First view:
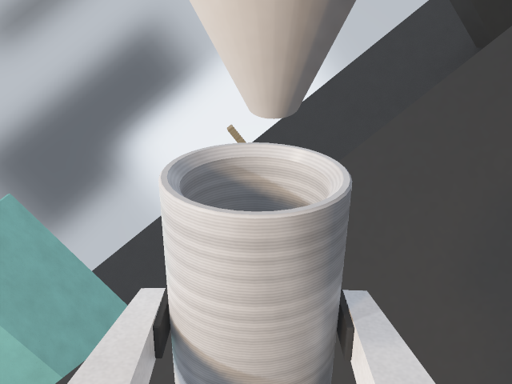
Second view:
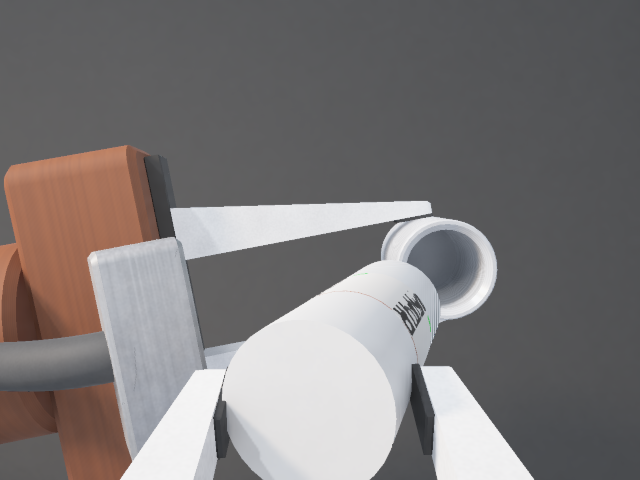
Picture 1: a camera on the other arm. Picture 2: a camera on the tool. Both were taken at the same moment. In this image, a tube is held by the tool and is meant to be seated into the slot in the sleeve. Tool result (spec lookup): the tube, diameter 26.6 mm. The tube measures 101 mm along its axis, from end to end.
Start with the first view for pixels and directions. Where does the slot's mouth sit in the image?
x=255, y=172

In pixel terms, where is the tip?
x=273, y=105

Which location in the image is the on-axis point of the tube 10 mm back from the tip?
x=273, y=29

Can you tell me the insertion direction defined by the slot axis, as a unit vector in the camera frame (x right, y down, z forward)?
[-0.01, 0.91, 0.41]

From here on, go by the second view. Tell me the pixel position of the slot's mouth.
x=447, y=270

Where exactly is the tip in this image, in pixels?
x=403, y=293

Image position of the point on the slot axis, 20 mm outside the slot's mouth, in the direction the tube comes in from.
x=461, y=278

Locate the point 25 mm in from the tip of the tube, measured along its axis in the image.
x=390, y=309

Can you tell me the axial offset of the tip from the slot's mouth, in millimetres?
17

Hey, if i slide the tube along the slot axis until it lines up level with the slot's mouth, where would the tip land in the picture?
x=396, y=286

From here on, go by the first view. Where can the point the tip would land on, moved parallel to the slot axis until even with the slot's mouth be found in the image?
x=270, y=218

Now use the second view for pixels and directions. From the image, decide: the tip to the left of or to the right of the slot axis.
left

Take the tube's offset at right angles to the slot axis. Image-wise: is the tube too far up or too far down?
Too far down

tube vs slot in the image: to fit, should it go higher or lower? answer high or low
high

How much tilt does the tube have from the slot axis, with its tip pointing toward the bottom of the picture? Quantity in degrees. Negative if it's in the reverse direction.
-1

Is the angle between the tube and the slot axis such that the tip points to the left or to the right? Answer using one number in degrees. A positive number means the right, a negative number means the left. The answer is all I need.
16

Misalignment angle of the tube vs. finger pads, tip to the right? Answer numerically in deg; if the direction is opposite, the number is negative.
16

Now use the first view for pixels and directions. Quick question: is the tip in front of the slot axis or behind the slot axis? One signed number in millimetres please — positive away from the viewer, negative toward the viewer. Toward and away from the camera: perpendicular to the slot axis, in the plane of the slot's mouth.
-18
